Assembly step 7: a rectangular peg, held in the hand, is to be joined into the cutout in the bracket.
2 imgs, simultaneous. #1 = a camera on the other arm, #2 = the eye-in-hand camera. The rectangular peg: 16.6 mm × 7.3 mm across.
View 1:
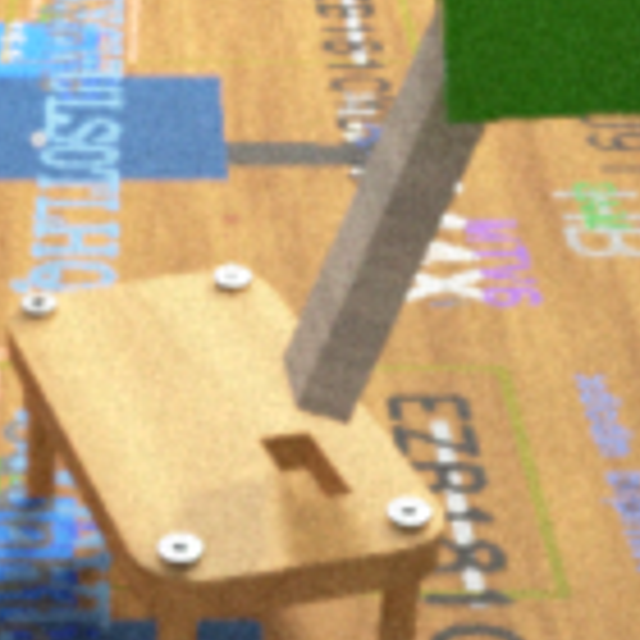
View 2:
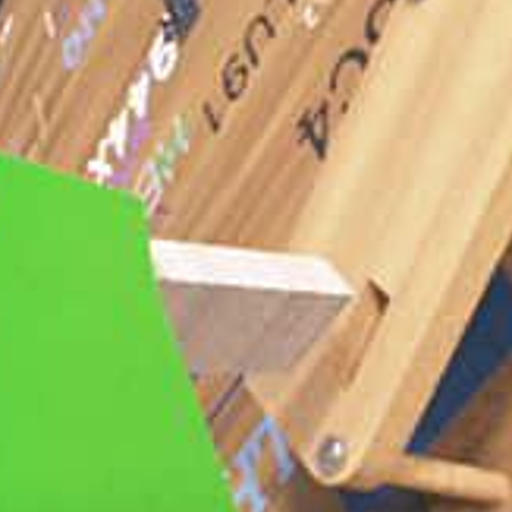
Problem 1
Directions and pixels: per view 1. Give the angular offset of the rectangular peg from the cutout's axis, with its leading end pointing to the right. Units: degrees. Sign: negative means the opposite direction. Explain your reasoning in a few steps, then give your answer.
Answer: Leading end at (313, 391)
30 mm back along its center line: (408, 181)
If it were straight, that would be at (329, 177)
The difference has a component of 80.0 px to the right
At about 8.21 px/mm, that's 80.0 / 8.21 = 9.7 mm
Its back end leans asin(9.7 / 30) = 19° that way, so its leading end points to the left
=> -19

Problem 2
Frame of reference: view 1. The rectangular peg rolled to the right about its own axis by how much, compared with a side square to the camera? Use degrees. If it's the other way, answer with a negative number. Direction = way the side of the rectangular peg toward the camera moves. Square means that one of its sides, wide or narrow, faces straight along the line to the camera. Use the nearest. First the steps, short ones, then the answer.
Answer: Across its leading end, its midline runs from (287, 382) to (339, 399)
Square to the camera, that would run from (288, 380) to (339, 402)
So it's rolled about 16° to the right
=> 16

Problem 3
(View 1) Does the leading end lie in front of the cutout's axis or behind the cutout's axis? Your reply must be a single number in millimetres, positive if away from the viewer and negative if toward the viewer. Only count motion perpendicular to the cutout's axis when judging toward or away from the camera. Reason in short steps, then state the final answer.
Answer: View 1: leading end at (313, 391), cutout at (304, 465)
View 2: leading end at (307, 317), cutout at (356, 335)
Let g be the gap along the axis, d the offset away from view 1's camera, and s the offset to the right in view 1
s ≈ 0.5 mm
In view 1 it looks 9.7 mm out along the axis: 0.85 g + 0.52 d = 9.7
In view 2 it looks 7.6 mm out along the axis: 0.81 g - 0.4 d - 0.43 s = 7.6
Solving: g = 10.4 mm, d = 1.6 mm
=> 1.6

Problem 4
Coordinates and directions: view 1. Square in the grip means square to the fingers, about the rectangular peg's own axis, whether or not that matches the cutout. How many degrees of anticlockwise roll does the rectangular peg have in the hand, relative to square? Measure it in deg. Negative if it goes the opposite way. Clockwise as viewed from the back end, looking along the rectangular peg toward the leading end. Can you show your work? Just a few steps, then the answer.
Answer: Across its leading end, its midline runs from (287, 382) to (339, 399)
Square in the fingers, that would run from (287, 382) to (339, 400)
So it's rolled about 2° anticlockwise
=> 2

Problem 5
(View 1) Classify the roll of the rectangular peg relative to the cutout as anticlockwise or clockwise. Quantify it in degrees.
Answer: Clockwise, 16 deg

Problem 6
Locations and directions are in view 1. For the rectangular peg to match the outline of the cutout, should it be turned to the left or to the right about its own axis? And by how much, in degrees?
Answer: Right, 16 deg

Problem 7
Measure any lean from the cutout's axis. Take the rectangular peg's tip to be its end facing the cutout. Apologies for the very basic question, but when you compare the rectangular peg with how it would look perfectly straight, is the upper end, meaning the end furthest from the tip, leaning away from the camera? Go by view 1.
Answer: Yes

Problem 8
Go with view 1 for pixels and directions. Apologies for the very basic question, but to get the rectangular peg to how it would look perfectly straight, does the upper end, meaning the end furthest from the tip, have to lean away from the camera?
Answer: No
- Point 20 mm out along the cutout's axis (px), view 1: (313, 331)
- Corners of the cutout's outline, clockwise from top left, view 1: (256, 438), (308, 430), (354, 493), (299, 502)
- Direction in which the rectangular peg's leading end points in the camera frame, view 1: [-0.32, 0.82, 0.47]
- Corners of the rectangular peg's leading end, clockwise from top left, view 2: (325, 259), (354, 295), (289, 373), (262, 338)
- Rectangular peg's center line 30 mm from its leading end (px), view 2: (167, 308)
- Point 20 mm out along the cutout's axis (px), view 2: (246, 307)
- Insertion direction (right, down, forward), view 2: [0.90, 0.25, 0.35]
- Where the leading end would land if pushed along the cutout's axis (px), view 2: (363, 331)
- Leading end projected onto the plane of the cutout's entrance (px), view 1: (309, 459)

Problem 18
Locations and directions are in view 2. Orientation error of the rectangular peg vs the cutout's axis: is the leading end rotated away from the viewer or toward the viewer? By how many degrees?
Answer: Away, 20 deg

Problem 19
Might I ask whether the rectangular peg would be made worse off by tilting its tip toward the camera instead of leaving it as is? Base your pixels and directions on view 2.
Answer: No
